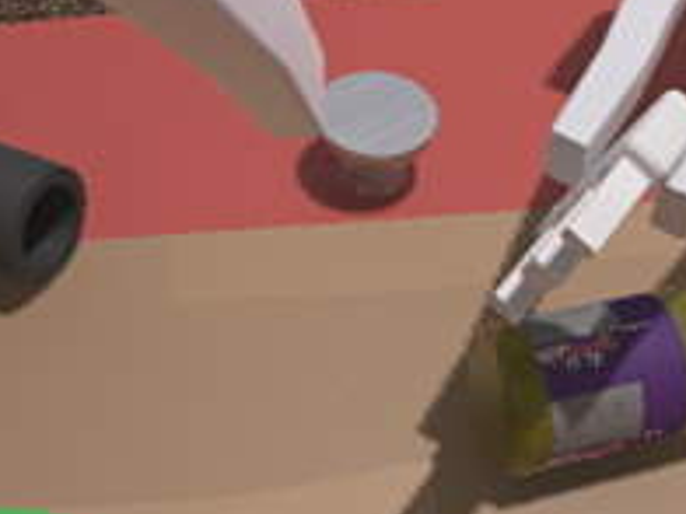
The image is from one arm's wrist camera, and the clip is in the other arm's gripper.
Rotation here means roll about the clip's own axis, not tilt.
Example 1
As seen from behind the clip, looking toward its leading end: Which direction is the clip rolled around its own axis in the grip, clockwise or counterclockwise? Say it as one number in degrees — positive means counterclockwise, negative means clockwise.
23
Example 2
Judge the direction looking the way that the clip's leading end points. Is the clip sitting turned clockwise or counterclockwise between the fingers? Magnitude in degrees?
counterclockwise, 23°
